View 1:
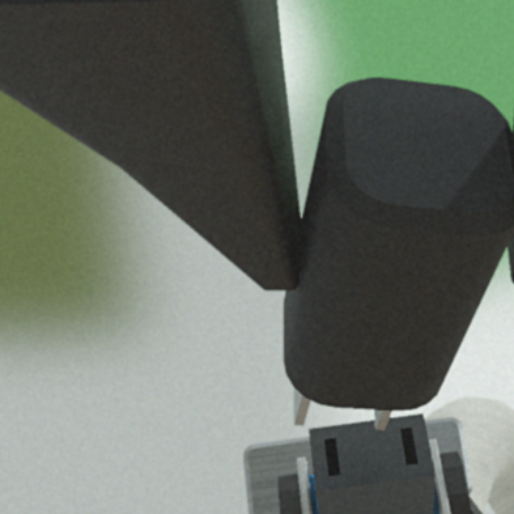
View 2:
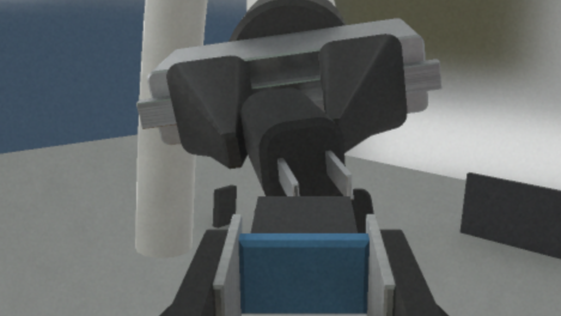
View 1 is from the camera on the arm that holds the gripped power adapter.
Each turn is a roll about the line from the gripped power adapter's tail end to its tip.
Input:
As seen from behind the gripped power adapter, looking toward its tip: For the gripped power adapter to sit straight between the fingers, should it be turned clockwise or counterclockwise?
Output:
clockwise
